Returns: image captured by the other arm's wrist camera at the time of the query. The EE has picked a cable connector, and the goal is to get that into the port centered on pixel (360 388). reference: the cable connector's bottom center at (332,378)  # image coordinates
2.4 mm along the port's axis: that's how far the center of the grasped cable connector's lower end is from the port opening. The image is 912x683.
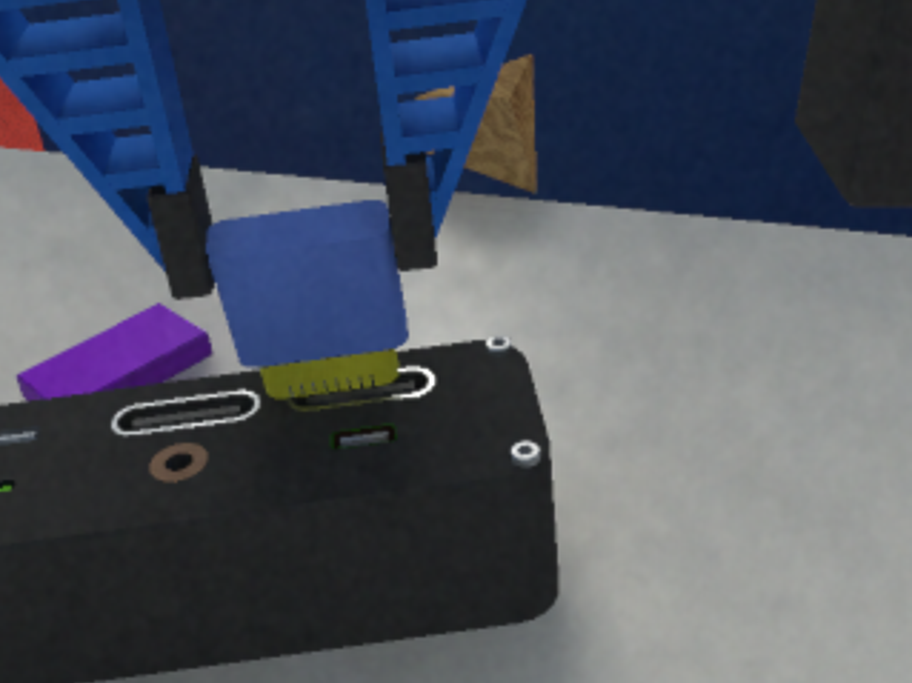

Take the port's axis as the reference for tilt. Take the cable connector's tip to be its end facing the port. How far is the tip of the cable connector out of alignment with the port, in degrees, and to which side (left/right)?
2 degrees, right
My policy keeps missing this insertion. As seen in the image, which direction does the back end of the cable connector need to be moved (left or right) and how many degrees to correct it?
Right, 2 degrees
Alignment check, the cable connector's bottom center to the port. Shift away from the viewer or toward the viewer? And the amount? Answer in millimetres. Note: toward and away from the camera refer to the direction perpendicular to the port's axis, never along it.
2 mm toward
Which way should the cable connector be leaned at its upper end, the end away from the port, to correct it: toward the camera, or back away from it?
Back away from it
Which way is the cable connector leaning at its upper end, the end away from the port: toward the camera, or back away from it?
Toward the camera
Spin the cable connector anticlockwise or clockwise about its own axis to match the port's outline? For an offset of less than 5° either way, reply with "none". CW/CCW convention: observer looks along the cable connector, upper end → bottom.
none
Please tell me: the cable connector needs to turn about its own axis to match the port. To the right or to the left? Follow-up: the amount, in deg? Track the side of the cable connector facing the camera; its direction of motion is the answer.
1° right
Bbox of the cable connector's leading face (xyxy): [266, 359, 399, 399]
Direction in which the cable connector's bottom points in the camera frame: [0.11, 0.73, 0.68]
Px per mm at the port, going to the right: 4.7
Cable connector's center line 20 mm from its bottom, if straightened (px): (318,300)
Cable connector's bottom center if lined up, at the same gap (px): (358,379)
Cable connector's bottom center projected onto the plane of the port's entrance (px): (334,388)
